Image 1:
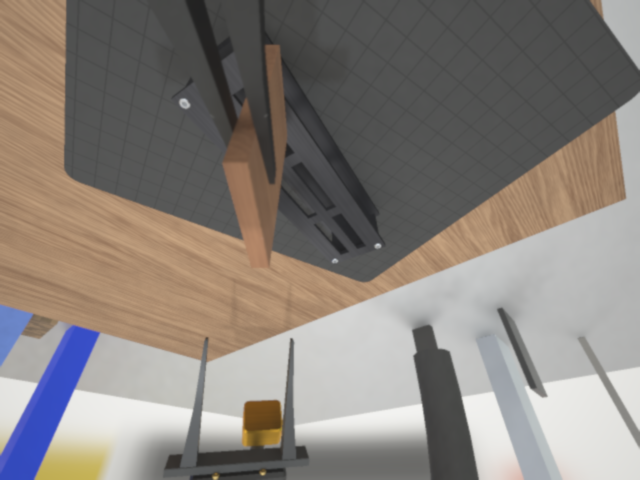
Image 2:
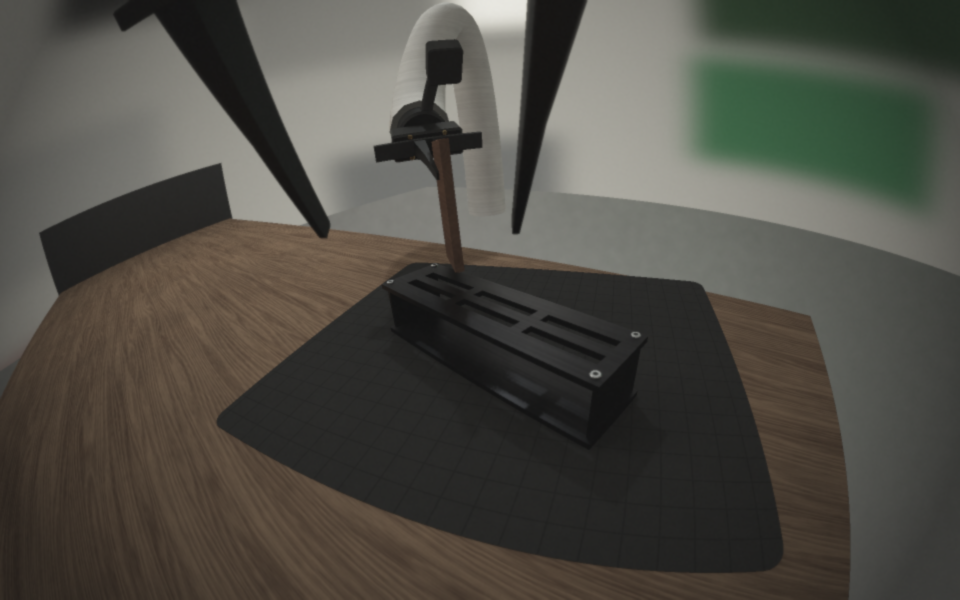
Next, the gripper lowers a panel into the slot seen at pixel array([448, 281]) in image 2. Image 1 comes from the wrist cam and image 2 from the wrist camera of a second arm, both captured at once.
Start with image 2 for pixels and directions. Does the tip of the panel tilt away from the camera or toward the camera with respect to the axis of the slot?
Toward
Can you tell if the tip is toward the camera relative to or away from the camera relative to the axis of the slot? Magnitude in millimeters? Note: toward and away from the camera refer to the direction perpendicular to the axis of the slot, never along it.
Away, 22.4 mm
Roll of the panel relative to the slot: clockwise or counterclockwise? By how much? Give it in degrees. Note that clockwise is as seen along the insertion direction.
Clockwise, 30°
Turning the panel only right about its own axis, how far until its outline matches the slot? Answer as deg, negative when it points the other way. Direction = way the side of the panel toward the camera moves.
30
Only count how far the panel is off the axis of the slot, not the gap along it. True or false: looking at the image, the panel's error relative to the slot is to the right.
True
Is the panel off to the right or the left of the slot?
It's off to the right.
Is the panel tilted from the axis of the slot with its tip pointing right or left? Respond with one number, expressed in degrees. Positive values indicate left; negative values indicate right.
-1
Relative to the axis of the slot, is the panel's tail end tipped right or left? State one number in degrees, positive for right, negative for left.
-1
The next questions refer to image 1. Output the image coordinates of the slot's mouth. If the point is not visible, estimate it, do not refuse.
(266, 126)
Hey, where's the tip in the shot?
(277, 95)
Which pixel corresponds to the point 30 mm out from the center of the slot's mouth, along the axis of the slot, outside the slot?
(260, 156)
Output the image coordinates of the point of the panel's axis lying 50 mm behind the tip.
(266, 145)
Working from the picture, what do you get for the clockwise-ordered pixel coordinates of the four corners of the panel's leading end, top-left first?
(265, 45), (279, 44), (287, 135), (275, 135)
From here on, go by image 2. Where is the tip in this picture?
(455, 263)
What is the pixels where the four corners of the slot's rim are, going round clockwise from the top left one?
(424, 275), (433, 272), (474, 287), (465, 291)
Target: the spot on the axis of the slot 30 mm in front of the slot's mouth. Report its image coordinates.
(443, 243)
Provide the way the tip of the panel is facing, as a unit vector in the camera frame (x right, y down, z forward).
[0.10, 0.91, 0.40]
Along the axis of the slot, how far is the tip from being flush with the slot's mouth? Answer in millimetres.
5.7 mm
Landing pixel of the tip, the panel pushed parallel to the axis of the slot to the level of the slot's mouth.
(455, 269)
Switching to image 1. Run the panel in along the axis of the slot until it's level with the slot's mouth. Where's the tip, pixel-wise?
(278, 90)
